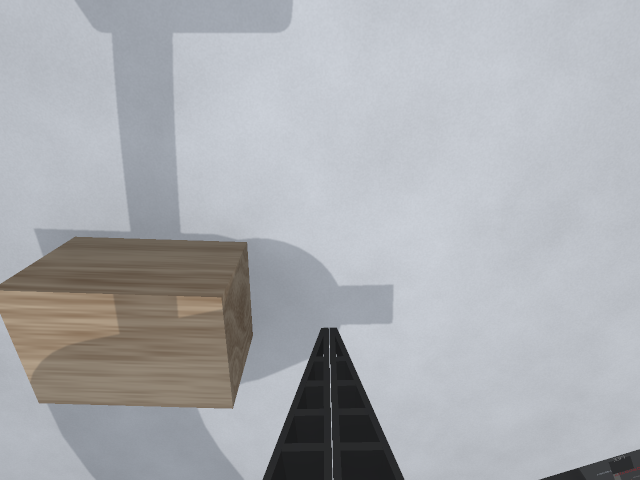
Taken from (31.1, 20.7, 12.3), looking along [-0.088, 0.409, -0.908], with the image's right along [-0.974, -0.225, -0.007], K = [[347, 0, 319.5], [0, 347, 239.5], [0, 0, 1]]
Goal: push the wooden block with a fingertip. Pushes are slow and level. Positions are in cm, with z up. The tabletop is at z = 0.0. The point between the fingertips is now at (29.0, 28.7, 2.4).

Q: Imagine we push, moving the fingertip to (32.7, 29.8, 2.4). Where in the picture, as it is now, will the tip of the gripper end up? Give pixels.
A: (221, 337)

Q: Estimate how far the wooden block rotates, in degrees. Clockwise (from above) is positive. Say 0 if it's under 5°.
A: 0

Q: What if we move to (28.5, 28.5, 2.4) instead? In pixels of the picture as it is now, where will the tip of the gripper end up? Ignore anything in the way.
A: (342, 331)

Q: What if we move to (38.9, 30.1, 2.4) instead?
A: (43, 314)

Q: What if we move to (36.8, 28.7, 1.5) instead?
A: (119, 277)
